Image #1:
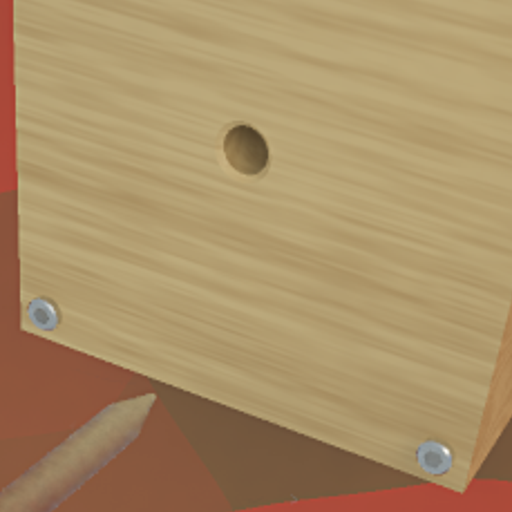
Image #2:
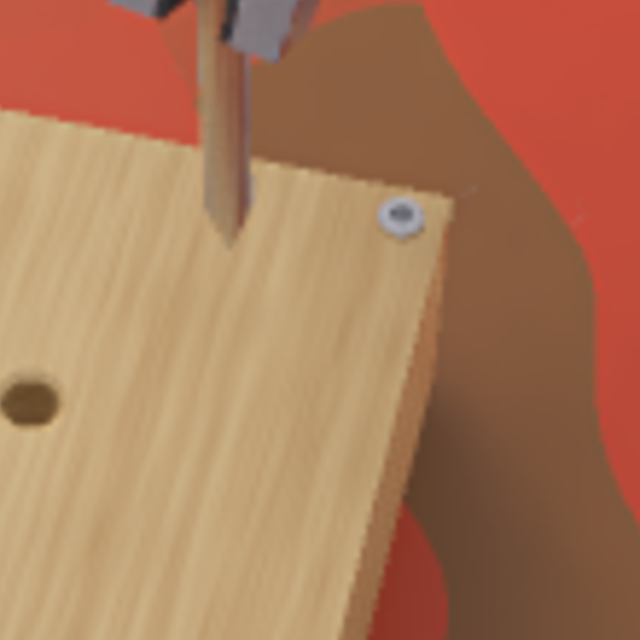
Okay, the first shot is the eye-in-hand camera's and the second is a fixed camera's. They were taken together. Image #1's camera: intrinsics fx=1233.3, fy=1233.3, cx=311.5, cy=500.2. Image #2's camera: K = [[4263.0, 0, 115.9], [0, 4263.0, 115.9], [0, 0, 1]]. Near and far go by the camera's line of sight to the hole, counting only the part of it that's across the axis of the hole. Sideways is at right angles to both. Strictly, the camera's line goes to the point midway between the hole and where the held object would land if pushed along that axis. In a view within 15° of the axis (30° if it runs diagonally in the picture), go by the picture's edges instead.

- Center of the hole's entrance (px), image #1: (242, 152)
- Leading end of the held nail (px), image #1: (153, 396)
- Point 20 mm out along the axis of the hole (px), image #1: (174, 198)
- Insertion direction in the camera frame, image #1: [0.42, -0.52, 0.74]
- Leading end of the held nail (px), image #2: (229, 248)
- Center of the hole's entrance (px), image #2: (30, 399)
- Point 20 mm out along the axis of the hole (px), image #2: (28, 302)
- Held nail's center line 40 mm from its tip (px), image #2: (222, 22)
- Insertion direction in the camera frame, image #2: [0.00, 0.63, 0.77]
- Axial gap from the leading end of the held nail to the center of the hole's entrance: 31.9 mm
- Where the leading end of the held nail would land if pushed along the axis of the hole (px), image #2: (223, 405)
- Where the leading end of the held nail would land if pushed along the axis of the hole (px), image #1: (258, 302)
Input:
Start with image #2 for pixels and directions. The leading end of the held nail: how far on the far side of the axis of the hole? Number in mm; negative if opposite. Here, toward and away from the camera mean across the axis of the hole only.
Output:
-0.6
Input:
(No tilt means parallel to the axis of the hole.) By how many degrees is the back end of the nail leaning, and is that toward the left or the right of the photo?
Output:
2.5°, toward the left.
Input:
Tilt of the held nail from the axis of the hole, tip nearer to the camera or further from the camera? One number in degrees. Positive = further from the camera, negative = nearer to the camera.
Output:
-1.0
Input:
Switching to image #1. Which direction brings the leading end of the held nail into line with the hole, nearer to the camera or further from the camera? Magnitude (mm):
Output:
Nearer, 14.4 mm
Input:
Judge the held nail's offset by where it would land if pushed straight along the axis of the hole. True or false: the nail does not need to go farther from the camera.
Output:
True
